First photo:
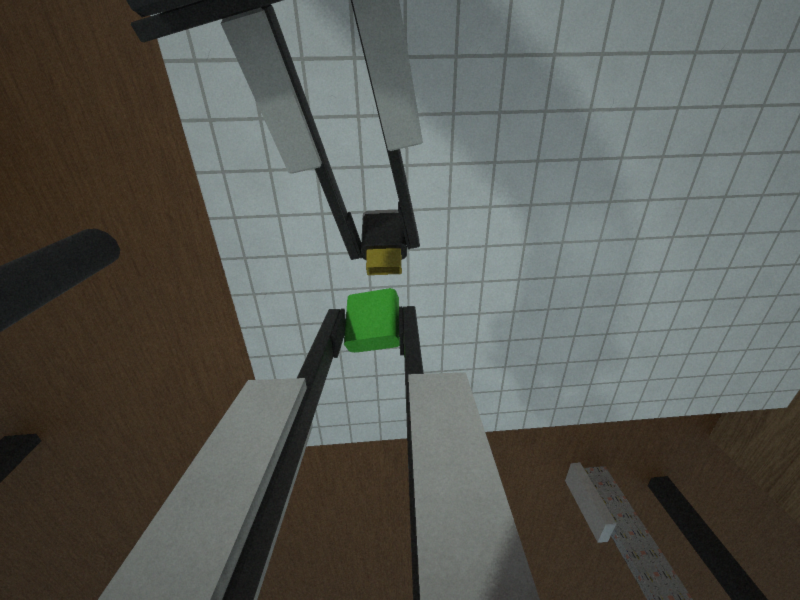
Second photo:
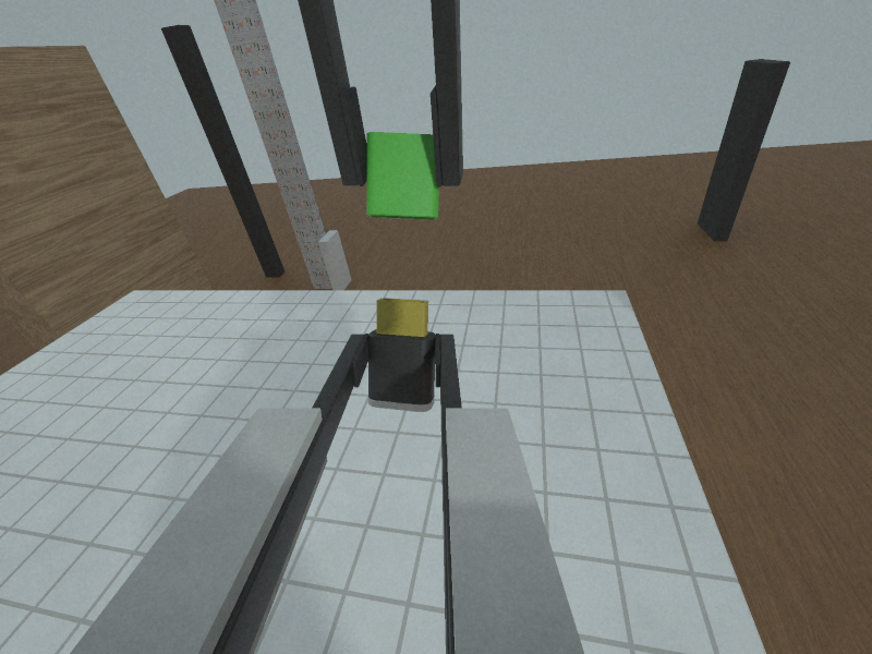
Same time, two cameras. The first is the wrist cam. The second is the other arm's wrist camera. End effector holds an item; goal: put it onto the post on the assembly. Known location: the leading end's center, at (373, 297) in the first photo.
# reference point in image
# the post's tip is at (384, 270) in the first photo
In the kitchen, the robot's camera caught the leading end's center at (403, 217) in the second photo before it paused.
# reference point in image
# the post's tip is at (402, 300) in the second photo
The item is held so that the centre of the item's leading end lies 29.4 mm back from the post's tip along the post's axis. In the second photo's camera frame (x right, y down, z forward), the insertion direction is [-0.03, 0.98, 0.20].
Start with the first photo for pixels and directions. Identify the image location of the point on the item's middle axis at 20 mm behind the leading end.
(372, 336)

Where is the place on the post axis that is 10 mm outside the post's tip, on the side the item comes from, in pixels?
(384, 285)

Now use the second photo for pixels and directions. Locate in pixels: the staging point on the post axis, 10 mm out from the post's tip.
(403, 274)

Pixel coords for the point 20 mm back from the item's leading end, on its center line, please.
(404, 151)

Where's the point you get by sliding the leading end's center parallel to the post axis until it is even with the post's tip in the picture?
(402, 306)

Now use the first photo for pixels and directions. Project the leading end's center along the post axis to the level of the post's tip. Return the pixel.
(374, 250)

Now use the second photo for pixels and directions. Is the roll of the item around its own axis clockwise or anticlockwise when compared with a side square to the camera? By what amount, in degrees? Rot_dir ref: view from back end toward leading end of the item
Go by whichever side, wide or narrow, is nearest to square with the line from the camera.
clockwise, 3°

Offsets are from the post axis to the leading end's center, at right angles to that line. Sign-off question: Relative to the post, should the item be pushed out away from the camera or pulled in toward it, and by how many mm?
Out away from the camera, 16.1 mm

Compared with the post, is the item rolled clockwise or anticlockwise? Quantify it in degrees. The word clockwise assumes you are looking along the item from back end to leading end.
anticlockwise, 12°

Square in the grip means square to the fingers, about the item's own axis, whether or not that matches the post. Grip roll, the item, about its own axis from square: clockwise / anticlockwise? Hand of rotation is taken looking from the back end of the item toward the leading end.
anticlockwise

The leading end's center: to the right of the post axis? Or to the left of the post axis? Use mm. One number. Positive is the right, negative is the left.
-0.3
